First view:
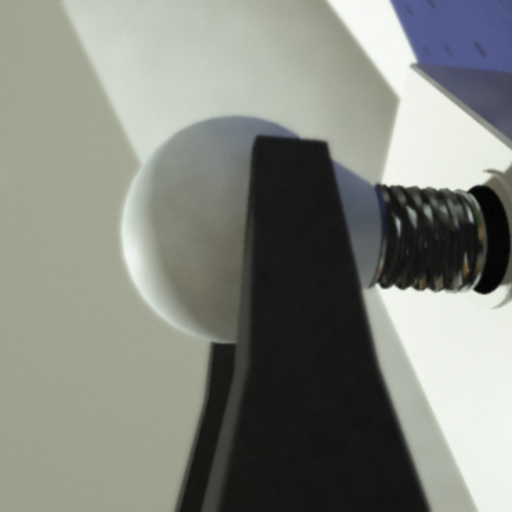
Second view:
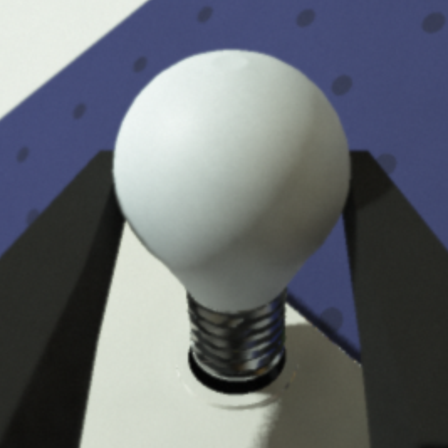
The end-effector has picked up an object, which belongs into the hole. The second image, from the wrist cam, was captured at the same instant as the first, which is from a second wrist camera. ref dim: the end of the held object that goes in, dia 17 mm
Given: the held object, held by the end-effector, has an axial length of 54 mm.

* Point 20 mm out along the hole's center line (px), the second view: (234, 272)
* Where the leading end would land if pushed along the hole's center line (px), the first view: (481, 242)
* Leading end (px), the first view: (462, 241)
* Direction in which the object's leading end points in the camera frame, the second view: [0.00, 0.82, 0.57]
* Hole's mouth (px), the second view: (237, 354)
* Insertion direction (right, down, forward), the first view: [0.99, 0.08, 0.15]
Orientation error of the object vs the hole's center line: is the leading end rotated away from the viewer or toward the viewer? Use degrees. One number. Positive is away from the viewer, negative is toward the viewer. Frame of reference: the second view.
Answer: -1
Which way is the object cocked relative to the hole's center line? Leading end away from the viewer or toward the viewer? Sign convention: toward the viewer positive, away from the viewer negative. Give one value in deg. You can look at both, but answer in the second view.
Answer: +1
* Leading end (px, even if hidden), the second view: (238, 345)
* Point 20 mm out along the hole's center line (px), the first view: (363, 231)
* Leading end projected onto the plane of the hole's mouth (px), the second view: (238, 357)
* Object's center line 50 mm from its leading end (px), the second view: (230, 91)
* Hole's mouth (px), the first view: (479, 238)
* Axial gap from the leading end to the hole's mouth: 3.3 mm
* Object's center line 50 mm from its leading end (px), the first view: (153, 219)
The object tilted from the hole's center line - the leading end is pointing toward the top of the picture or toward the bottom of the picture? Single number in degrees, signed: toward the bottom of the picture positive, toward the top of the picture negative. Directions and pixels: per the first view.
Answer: +1
